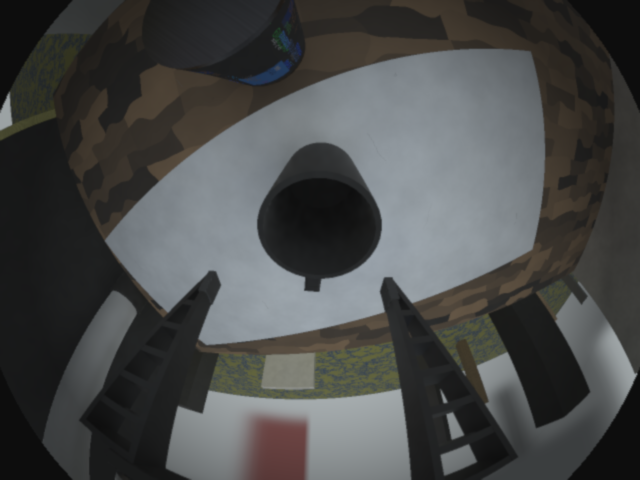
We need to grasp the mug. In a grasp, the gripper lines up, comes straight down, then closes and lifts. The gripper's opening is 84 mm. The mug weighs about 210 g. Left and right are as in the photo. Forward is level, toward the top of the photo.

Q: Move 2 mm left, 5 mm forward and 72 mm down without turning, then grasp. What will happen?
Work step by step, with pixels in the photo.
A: Open fingertips: (250, 209) and (358, 211)
Their height above the table: 53 mm
Way in: a finger hits the mug at (378, 241).
Answer: A finger hits the mug on the way in.
